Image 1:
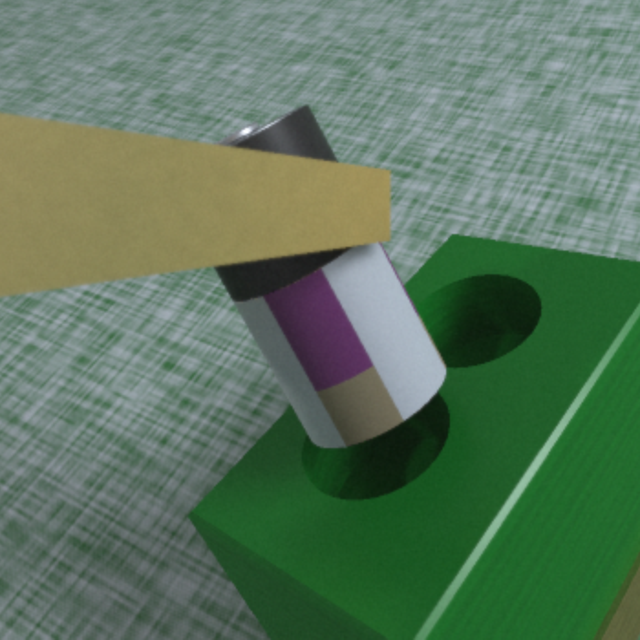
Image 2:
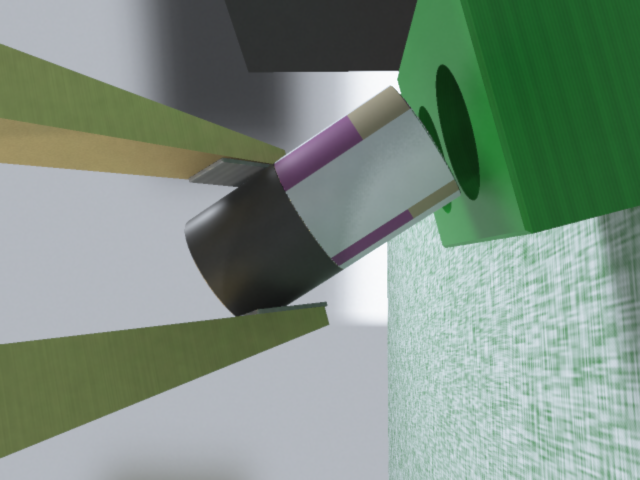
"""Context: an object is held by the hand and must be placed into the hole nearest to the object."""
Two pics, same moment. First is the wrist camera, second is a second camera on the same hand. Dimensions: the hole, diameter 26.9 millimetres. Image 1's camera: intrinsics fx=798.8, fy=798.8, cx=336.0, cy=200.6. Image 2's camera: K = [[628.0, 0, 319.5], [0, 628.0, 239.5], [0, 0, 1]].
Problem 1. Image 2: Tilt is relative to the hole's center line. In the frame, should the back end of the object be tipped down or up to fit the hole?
up
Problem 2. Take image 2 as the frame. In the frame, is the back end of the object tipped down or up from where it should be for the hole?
down
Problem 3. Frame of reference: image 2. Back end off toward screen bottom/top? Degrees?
Toward screen bottom, 18°
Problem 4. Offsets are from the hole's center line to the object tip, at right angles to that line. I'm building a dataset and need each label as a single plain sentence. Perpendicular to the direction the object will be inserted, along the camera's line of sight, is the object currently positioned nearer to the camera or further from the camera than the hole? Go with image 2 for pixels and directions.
It is positioned further from the camera.
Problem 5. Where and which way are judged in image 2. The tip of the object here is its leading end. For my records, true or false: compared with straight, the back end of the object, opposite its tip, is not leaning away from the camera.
False
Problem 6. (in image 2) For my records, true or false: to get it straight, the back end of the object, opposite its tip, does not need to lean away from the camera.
True
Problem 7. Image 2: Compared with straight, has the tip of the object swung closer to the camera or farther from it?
closer
